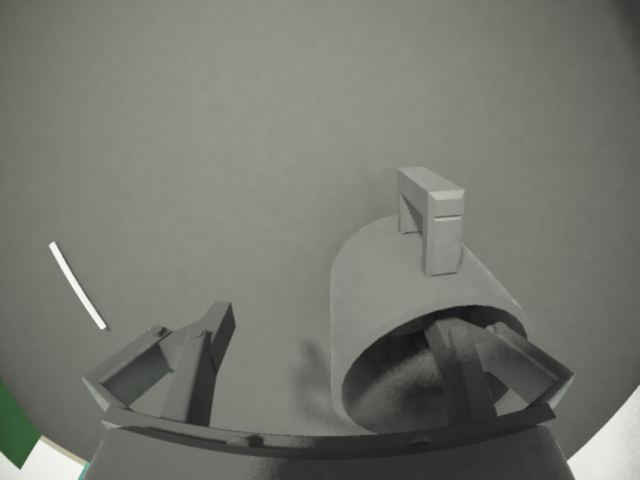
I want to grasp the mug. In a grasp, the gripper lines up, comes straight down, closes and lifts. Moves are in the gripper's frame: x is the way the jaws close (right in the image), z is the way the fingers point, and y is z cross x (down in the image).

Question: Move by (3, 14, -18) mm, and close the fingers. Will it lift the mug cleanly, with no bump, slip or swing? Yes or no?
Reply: Yes
